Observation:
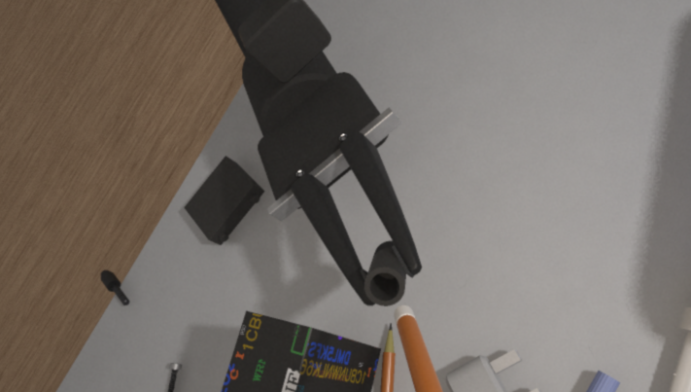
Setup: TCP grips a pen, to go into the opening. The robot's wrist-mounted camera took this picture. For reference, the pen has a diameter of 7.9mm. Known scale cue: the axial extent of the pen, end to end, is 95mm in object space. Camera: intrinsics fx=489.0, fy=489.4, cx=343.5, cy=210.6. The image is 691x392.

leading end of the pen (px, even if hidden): (403, 313)
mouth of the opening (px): (384, 286)
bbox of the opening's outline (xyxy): [369, 272, 399, 300]
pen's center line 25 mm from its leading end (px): (413, 344)
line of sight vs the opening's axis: 20 degrees
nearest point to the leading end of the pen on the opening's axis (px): (380, 304)
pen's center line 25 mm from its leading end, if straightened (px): (400, 340)
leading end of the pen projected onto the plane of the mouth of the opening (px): (404, 295)
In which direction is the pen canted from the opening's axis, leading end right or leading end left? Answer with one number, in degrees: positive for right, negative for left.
-11
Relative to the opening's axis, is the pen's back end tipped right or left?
right
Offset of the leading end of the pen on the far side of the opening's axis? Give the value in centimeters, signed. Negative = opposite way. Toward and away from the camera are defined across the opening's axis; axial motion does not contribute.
+0.2
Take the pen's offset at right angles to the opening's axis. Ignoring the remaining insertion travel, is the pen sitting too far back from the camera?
Yes.
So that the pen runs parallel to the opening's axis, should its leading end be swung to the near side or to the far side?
far side
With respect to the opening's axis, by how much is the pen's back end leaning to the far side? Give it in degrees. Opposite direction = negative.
+2
